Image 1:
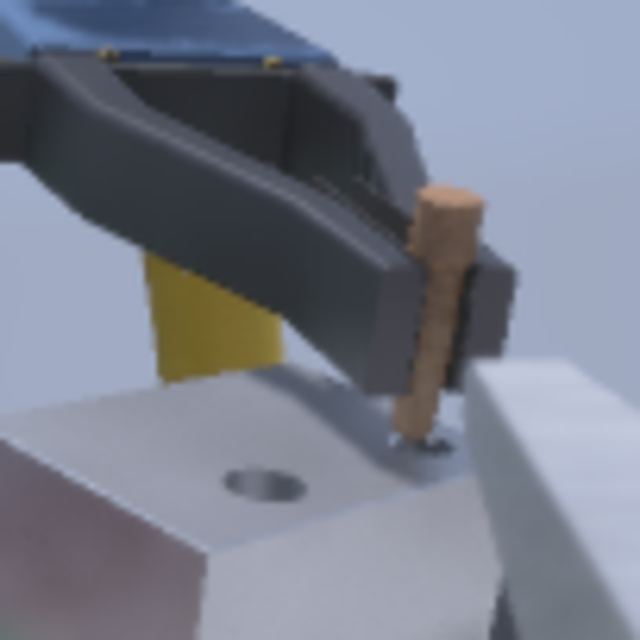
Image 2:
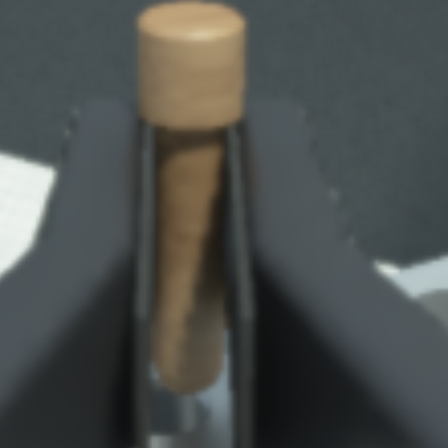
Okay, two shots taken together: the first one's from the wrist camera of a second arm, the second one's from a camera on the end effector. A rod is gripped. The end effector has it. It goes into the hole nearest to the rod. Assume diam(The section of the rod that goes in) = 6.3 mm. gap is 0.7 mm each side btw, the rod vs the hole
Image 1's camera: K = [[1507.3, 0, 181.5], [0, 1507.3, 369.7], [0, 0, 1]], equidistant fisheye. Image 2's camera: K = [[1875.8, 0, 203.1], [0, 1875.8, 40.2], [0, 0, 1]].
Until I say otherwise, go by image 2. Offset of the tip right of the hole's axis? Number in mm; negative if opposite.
2.5
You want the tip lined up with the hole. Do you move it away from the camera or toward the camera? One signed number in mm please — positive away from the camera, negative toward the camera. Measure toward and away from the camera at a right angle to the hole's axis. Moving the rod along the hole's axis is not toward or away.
-0.6
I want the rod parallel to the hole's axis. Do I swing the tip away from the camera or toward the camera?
away
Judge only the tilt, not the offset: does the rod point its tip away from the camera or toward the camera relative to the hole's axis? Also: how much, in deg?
toward, 5 deg
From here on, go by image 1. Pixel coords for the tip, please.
(409, 438)
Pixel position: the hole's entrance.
(422, 444)
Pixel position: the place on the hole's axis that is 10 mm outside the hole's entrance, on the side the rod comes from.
(434, 375)
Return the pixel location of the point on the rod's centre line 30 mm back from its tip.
(446, 229)
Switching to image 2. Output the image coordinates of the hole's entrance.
(161, 406)
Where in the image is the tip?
(188, 390)
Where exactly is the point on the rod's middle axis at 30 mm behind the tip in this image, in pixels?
(190, 71)
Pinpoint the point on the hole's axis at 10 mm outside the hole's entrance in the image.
(157, 308)
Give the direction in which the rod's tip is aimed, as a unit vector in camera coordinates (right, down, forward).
[-0.01, 0.95, 0.32]
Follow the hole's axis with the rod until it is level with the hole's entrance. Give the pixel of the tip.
(189, 400)
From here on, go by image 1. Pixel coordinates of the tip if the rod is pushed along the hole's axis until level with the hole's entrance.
(408, 446)
